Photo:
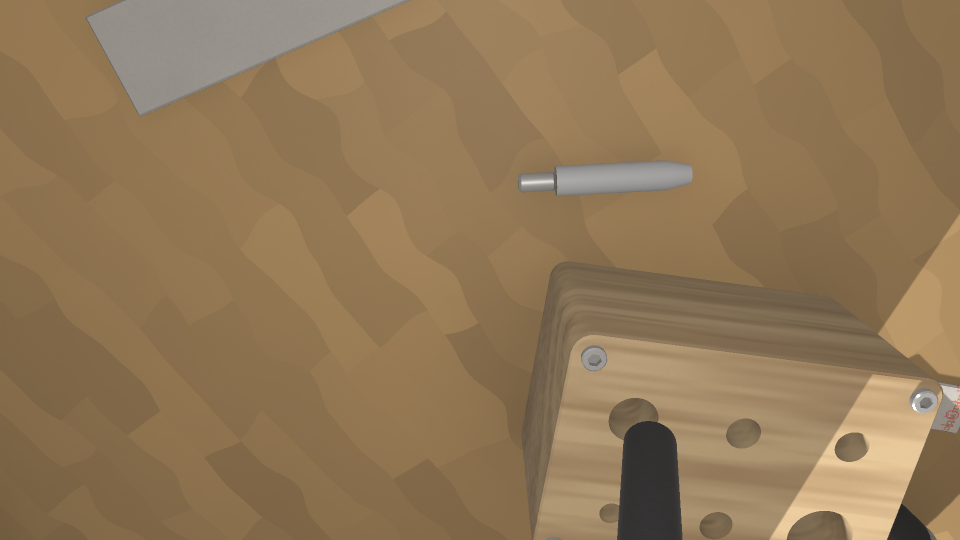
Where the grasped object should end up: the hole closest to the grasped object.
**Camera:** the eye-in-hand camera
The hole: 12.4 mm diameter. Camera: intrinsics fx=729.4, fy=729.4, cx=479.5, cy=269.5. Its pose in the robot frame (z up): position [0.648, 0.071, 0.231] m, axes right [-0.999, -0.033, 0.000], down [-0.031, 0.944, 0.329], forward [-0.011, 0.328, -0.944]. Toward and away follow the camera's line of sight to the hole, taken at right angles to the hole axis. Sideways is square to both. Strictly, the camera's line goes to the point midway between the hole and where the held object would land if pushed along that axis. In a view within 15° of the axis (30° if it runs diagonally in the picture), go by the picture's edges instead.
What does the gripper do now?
Swing the grasped object's rear end 11° right and 5° farther from the camera, pivoting on its leading end. Shift the grasped object 1.8 mm left. Then guide it straight in.
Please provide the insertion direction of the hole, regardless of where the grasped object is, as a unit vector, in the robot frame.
[0.00, 0.00, -1.00]
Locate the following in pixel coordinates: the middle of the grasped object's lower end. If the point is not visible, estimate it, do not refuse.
[649, 441]
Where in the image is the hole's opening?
[633, 419]
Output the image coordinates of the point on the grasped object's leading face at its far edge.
[656, 458]
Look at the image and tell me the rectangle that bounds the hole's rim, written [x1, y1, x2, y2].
[608, 397, 658, 441]
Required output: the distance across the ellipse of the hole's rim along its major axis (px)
50 px
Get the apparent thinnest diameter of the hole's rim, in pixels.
43 px
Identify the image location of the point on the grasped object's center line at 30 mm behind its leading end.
[649, 522]
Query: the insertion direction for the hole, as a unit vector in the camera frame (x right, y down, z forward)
[0.00, -0.33, 0.94]
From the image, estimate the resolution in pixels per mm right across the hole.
4.1
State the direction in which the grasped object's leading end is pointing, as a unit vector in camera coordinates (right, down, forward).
[0.22, -0.31, 0.93]
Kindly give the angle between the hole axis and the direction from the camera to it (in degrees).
33°
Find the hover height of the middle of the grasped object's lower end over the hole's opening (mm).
10.4 mm
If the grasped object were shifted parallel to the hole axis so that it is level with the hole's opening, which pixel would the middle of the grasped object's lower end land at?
[640, 418]
